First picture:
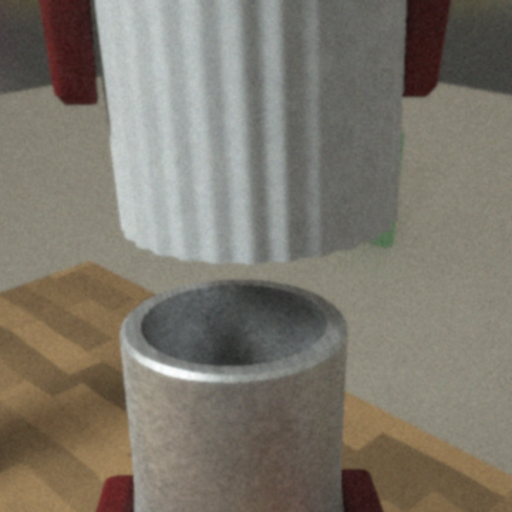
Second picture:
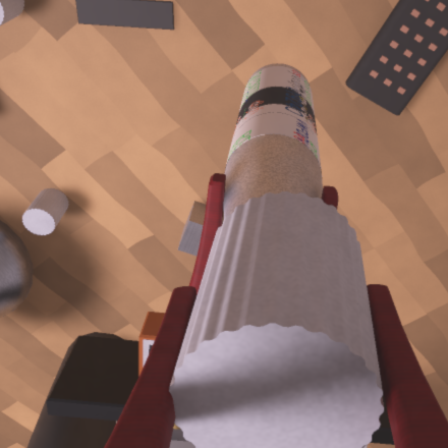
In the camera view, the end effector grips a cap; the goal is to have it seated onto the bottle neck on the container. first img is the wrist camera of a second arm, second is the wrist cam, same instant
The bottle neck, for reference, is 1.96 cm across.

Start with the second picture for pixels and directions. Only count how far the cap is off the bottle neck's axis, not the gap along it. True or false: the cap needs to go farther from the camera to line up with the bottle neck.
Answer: True

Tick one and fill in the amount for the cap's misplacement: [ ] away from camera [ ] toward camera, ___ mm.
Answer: Toward camera, 7.5 mm

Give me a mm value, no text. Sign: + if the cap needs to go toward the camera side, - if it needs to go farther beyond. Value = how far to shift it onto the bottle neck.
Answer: -7.5

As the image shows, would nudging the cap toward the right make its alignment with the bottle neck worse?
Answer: Yes

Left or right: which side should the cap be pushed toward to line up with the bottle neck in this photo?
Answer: left

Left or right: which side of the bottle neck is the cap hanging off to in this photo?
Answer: right

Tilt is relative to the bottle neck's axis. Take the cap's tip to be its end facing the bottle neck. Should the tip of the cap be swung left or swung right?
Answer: It should be swung left.

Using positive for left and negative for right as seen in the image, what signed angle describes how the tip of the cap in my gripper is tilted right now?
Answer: -2.0°

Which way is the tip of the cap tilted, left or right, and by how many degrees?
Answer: Right, 2.0 degrees
